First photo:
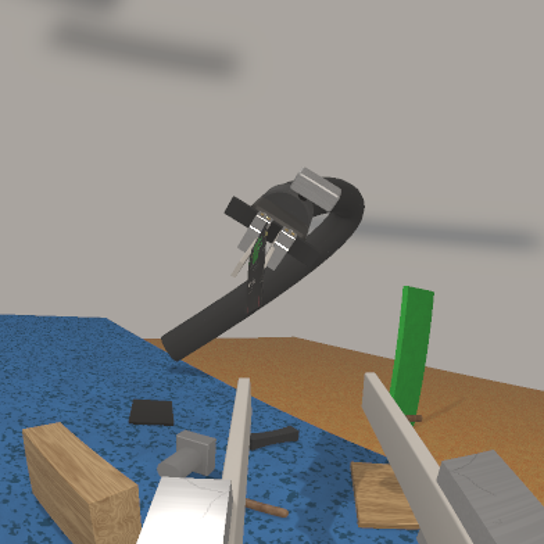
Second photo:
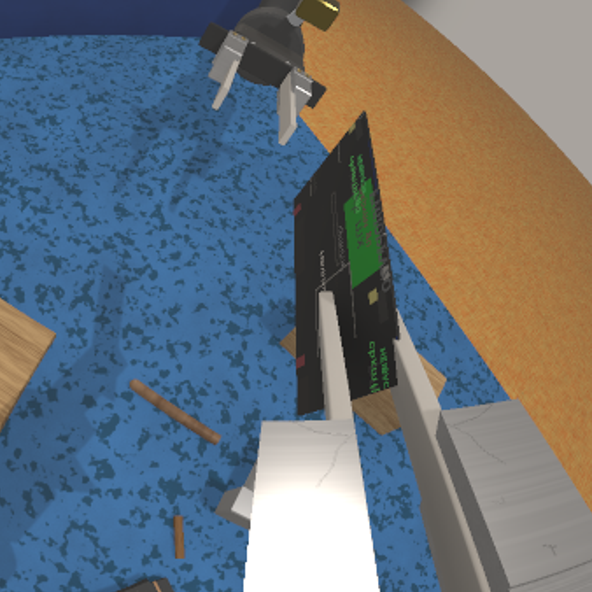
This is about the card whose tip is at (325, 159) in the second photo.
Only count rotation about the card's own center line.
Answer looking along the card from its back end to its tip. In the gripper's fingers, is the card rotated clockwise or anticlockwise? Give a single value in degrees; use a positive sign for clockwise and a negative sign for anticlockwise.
27
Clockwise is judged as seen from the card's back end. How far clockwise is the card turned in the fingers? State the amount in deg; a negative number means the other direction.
27
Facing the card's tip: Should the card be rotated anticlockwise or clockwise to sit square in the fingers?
clockwise
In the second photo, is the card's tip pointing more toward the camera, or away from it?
away
